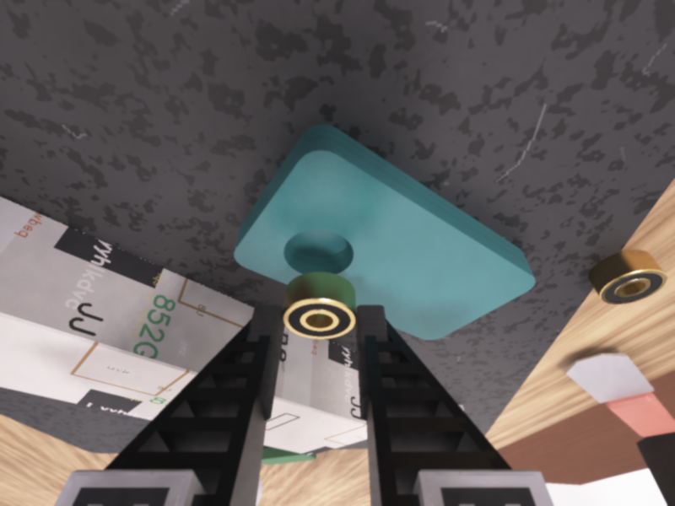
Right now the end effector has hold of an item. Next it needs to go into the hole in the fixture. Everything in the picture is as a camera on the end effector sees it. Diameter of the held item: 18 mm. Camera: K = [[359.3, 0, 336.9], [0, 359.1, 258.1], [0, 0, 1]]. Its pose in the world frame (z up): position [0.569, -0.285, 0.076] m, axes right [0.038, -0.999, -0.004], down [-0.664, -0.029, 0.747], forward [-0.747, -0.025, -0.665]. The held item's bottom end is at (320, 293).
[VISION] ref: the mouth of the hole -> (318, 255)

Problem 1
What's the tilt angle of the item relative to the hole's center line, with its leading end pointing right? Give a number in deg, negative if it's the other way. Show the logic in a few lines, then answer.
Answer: Leading end at (320, 293)
10 mm back along its center line: (319, 327)
If it were straight, that would be at (319, 327)
The difference has a component of 0.1 px right
At about 4.17 px/mm, that's 0.1 / 4.17 = 0.0 mm
Its tail end leans asin(0.0 / 10) = 0° that way
Answer: 0

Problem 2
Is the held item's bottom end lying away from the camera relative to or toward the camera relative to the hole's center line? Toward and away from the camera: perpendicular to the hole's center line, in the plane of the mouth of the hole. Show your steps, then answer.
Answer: Leading end at (320, 293), hole at (318, 255)
Gap along the axis ≈ 10.4 mm
Pushed straight in, it lands at (321, 263)
Its miss has a component of 8.3 px away from the camera
Scale that way ≈ 2.42 px/mm
Offset = 8.3 / 2.42 = 3.4 mm
Answer: Away

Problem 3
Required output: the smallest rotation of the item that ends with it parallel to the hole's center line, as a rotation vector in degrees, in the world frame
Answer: [0, 0, 0]

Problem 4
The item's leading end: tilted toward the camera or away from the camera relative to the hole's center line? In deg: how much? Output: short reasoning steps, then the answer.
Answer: If it were straight, the item would be seen about 54° from end-on
It's seen about 54° from end-on
Its tail end leans 54 - 54 = 0°
Answer: 0 deg

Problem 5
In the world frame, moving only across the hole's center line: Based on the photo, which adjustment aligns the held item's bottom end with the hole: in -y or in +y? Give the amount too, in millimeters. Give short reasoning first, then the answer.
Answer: Move right ≈ -1.0 mm, along [-0.03, -1.00, 0.00]
Move away from the camera ≈ -3.4 mm, along [-1.00, 0.03, 0.00]
y: -1.0 × -1.0 + -3.4 × 0.03 = 0.9 mm
Answer: +y, 0.9 mm

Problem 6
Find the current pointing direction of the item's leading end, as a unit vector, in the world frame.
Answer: [0.00, 0.00, -1.00]

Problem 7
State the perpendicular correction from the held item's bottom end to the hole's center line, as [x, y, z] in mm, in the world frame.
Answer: [3.5, 0.9, 0.0]

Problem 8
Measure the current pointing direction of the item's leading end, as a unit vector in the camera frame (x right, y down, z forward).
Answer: [0.00, -0.75, 0.66]

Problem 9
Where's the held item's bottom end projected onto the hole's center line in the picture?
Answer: (317, 285)
